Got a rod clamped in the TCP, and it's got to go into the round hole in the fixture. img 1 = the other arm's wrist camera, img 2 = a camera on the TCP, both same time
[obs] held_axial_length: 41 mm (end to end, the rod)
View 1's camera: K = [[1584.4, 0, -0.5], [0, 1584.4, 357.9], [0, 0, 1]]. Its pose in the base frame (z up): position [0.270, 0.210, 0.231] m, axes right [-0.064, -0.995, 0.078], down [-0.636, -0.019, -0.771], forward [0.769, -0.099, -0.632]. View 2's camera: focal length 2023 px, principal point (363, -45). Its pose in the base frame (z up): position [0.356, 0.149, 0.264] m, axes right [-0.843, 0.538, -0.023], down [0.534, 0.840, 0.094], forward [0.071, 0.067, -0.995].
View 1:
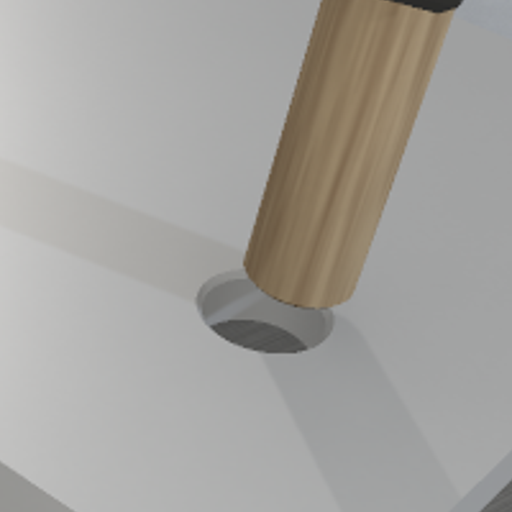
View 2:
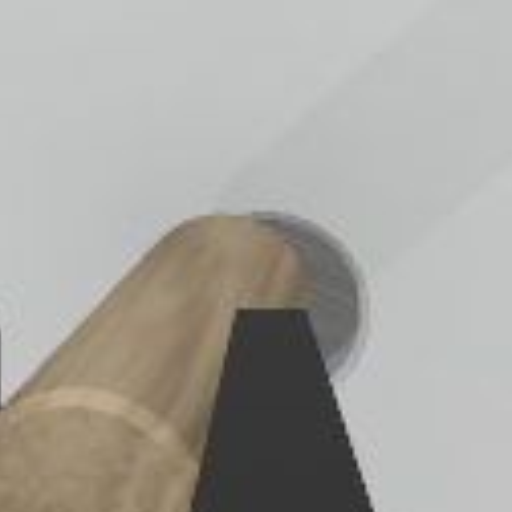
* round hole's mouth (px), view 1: (264, 309)
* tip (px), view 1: (297, 278)
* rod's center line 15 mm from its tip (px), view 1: (344, 134)
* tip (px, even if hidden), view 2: (223, 298)
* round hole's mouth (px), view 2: (266, 313)
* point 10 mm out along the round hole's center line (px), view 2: (253, 363)
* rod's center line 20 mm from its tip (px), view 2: (167, 384)
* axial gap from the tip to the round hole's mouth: 2.8 mm
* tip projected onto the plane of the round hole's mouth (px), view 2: (228, 285)
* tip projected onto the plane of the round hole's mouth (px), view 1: (291, 303)

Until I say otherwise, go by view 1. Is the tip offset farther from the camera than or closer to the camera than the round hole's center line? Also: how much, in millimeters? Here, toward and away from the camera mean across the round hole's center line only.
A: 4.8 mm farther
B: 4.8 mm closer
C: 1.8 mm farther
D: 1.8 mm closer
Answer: C

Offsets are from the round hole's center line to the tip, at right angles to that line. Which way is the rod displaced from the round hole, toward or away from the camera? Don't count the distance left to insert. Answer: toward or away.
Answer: away

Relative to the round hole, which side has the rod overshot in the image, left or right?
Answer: Right

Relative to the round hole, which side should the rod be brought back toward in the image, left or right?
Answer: Left

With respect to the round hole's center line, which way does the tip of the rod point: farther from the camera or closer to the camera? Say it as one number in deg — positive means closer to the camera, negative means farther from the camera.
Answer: 2

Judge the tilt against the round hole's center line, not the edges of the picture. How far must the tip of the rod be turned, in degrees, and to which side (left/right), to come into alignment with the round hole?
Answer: 4 degrees, right

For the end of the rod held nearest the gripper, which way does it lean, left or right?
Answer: right
